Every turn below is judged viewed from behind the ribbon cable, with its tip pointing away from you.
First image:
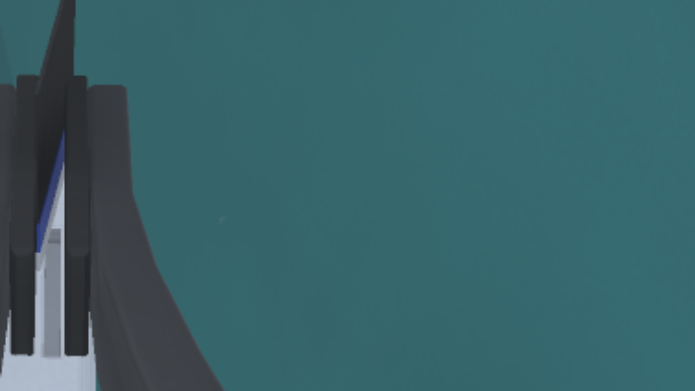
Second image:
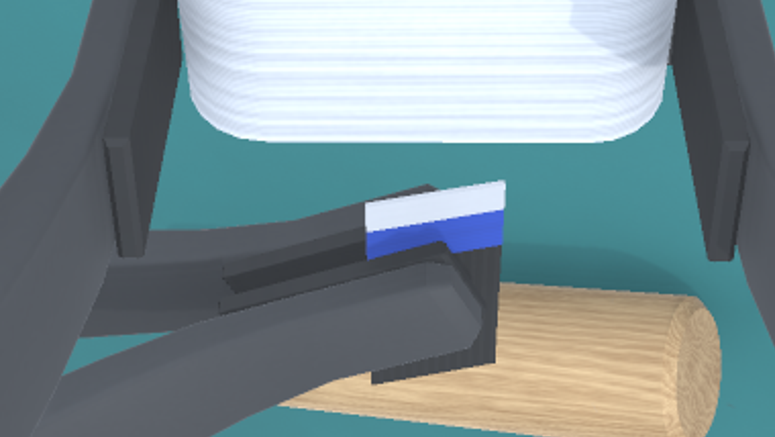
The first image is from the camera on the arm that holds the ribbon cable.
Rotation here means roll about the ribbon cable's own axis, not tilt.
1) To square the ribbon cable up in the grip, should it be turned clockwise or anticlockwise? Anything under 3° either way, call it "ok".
Anticlockwise

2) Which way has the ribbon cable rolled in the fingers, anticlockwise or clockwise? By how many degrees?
Clockwise, 12°
